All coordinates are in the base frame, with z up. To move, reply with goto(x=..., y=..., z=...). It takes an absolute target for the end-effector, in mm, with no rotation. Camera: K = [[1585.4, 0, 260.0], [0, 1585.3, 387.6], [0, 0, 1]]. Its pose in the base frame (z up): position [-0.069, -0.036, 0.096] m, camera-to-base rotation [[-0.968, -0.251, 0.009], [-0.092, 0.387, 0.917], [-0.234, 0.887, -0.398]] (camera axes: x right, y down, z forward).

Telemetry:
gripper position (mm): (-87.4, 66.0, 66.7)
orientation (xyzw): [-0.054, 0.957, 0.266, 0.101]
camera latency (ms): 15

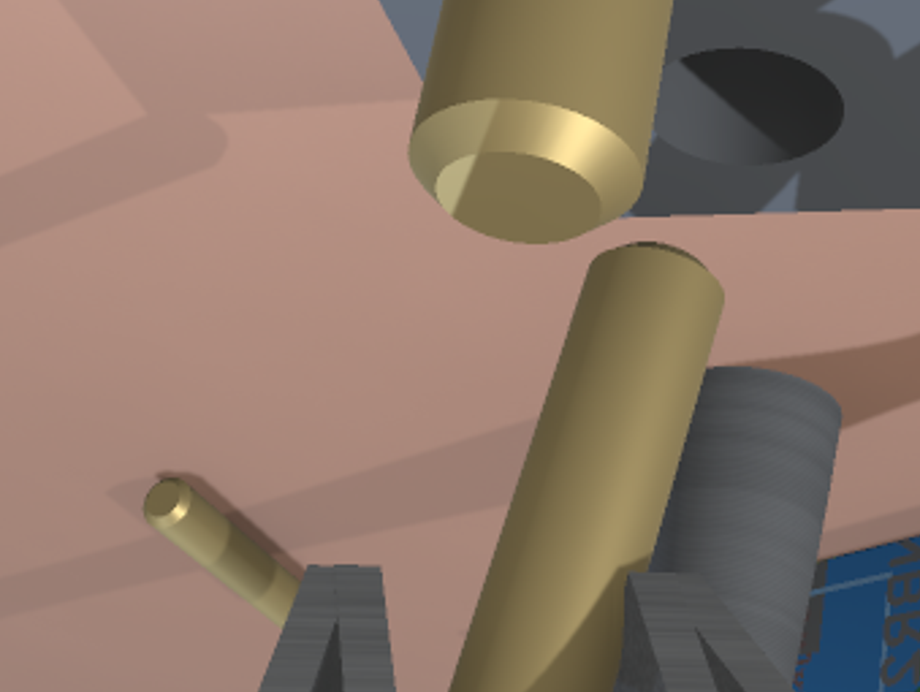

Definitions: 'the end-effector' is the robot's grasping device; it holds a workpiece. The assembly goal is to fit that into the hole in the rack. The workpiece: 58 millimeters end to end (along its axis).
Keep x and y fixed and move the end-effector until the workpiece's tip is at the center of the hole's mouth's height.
goto(x=-87.4, y=66.0, z=61.5)
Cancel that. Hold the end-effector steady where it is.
goto(x=-87.4, y=66.0, z=66.7)
